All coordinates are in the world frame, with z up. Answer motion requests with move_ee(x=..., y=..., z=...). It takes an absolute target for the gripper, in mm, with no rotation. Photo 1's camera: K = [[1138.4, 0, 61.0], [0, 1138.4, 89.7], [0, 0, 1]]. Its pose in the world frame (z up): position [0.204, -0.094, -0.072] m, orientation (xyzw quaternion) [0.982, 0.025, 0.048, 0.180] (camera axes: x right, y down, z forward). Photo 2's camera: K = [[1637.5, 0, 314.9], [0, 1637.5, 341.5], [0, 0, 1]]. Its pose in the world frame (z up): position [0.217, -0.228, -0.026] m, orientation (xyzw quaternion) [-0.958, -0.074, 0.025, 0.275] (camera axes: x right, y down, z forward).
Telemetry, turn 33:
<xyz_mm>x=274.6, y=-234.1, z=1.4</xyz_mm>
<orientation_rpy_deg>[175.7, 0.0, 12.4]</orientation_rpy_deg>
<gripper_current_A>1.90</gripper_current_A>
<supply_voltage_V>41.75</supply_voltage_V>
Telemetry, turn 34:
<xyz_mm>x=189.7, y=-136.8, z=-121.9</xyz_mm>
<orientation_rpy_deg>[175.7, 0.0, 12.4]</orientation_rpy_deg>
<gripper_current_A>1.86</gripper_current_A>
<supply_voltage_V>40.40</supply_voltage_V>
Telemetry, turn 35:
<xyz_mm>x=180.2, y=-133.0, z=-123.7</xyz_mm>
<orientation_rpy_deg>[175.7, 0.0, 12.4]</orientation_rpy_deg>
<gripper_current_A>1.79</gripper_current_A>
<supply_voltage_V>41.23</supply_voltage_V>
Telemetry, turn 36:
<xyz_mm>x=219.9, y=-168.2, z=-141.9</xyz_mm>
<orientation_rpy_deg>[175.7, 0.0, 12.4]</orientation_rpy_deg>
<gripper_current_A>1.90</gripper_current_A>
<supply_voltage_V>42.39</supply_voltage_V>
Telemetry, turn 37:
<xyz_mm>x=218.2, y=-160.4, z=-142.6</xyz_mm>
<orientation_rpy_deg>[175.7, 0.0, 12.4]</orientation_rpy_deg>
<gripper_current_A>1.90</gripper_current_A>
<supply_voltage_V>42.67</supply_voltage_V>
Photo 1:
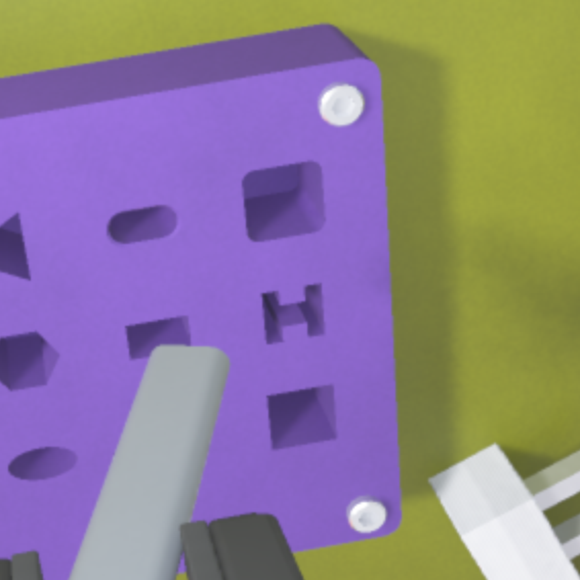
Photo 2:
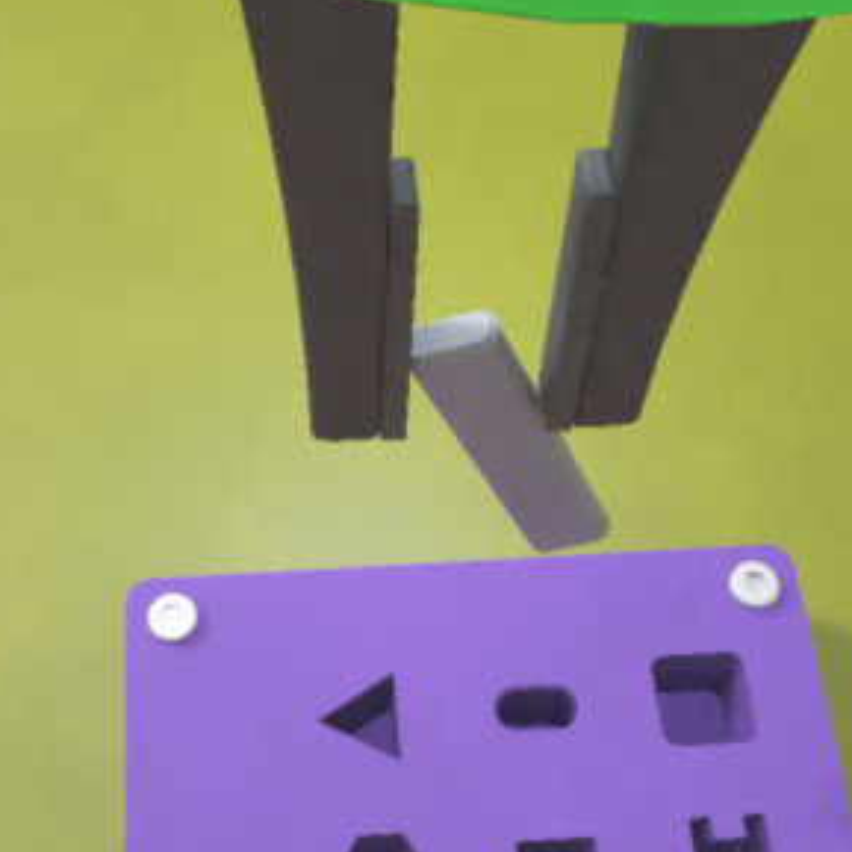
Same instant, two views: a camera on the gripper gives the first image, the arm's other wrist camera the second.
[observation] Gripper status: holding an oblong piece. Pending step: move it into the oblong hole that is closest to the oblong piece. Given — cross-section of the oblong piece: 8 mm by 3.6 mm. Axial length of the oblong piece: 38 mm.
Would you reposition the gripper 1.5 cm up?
move_ee(x=218.2, y=-160.4, z=-127.6)
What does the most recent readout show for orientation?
[175.7, 0.0, 12.4]
